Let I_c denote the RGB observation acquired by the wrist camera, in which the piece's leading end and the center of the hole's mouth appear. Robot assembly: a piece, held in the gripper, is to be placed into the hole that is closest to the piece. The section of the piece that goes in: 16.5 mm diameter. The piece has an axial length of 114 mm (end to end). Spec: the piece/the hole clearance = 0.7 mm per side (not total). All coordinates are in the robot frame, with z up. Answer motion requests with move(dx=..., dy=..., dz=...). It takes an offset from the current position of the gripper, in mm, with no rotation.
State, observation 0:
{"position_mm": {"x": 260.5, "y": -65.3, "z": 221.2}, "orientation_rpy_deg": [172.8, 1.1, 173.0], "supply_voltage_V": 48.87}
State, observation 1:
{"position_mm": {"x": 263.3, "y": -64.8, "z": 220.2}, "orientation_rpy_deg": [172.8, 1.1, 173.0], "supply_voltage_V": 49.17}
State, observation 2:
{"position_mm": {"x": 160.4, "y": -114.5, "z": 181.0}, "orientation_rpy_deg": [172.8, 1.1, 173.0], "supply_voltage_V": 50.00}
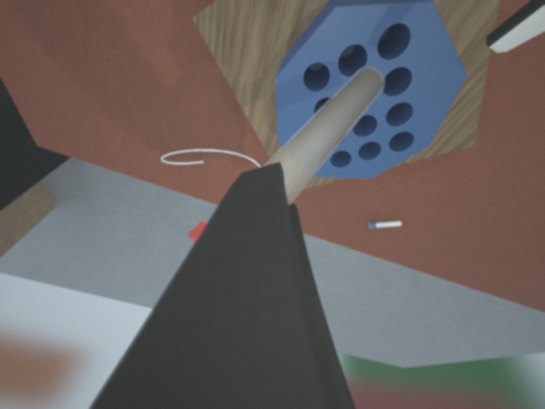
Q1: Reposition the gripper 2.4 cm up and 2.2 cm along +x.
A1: move(dx=22.0, dy=0.0, dz=24.0)
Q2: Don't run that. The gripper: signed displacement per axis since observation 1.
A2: {"x": -102.9, "y": -49.7, "z": -39.2}
